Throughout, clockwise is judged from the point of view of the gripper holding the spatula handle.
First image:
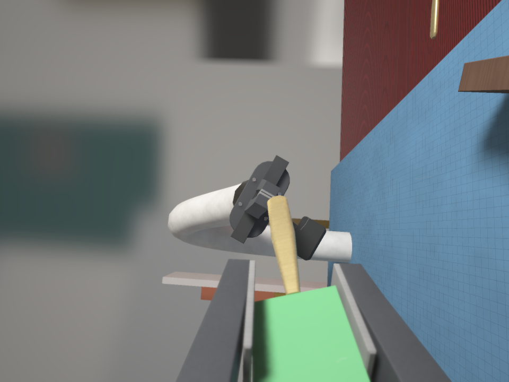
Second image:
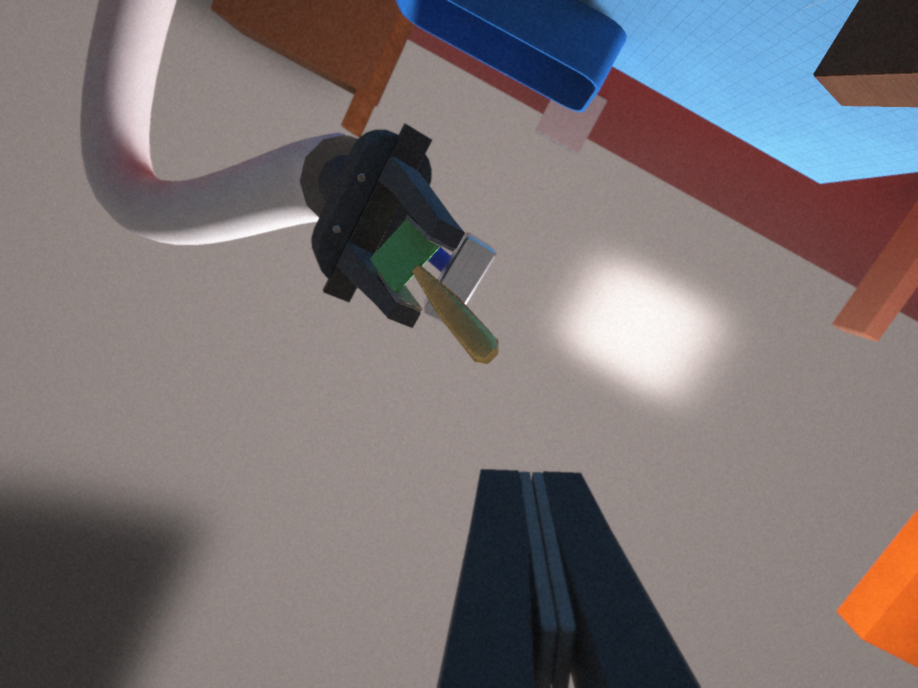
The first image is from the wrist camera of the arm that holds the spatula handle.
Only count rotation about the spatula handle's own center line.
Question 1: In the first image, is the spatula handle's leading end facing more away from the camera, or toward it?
away
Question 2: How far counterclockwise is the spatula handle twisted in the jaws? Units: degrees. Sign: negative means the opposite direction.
+16
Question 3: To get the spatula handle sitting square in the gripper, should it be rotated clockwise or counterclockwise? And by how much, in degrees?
clockwise, 16°
